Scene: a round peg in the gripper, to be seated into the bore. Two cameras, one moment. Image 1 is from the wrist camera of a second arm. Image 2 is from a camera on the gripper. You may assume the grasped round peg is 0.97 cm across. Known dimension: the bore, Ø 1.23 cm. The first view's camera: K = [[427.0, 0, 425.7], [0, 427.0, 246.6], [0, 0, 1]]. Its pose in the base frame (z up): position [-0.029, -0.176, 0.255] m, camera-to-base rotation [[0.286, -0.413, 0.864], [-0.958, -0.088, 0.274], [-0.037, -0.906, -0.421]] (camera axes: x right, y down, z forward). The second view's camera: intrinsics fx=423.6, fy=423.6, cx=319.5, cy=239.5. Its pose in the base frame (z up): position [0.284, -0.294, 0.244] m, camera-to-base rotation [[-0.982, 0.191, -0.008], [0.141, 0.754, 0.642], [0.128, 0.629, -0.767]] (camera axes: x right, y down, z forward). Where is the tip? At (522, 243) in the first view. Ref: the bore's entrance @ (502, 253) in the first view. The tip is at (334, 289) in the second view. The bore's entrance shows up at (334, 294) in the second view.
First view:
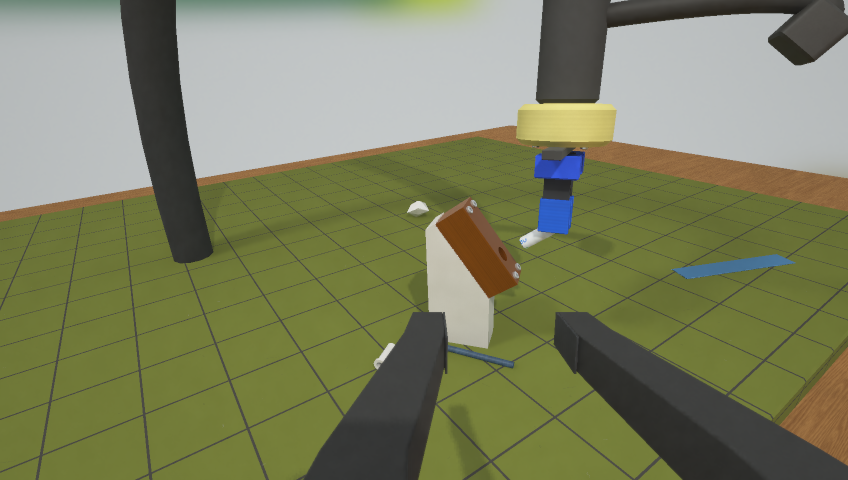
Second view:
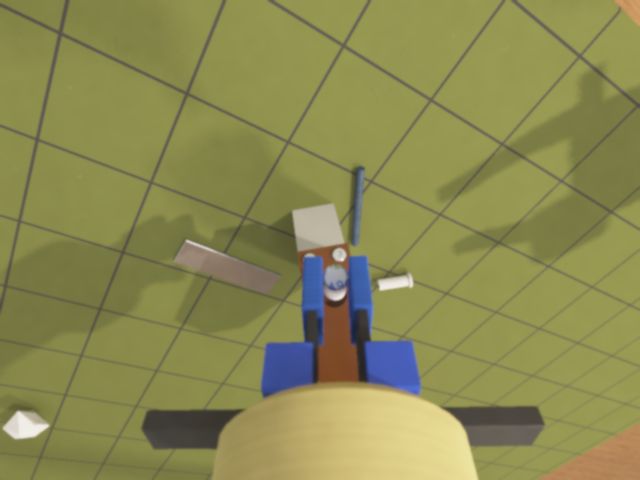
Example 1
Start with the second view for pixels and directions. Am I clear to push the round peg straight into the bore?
Yes. It's lined up and straight, so guide it straight in.

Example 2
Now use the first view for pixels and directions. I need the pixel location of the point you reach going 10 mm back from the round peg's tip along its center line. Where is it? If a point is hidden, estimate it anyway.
(533, 237)

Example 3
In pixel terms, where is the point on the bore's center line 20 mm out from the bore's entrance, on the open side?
(524, 242)

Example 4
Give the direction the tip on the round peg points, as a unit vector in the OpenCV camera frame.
[-0.75, 0.45, 0.48]

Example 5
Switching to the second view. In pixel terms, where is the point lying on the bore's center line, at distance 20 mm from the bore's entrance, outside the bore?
(334, 289)

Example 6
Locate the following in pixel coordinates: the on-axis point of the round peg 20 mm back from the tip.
(335, 282)

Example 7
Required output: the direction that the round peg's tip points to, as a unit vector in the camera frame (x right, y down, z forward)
[0.02, 0.25, 0.97]

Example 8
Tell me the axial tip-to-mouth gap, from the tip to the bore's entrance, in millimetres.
18

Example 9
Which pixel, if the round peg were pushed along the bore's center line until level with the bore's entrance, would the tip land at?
(334, 294)

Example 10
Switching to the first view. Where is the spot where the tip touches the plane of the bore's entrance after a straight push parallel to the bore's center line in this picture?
(502, 254)
